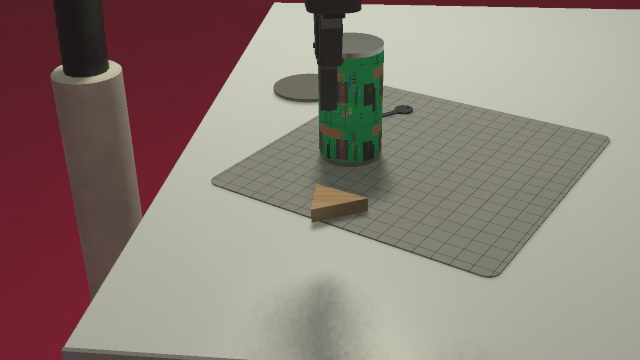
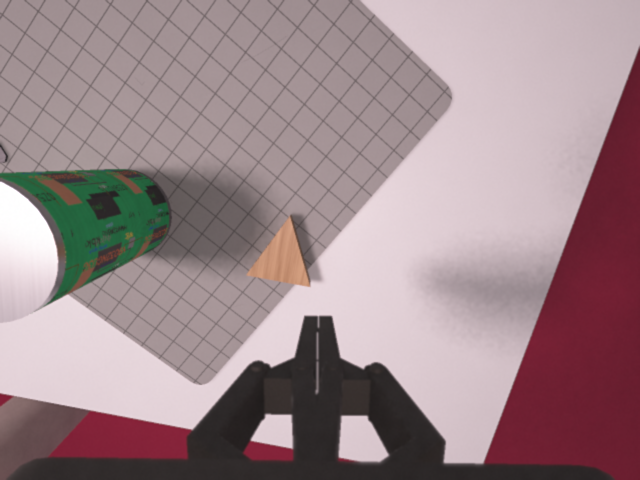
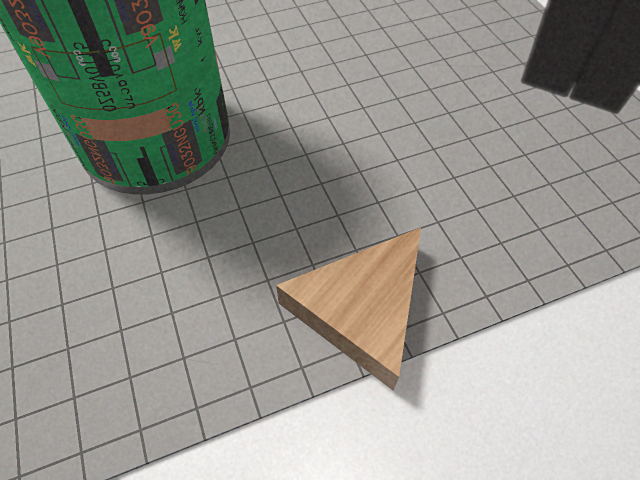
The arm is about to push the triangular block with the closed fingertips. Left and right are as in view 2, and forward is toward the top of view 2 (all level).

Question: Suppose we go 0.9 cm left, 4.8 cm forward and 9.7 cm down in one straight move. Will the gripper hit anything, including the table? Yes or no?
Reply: No
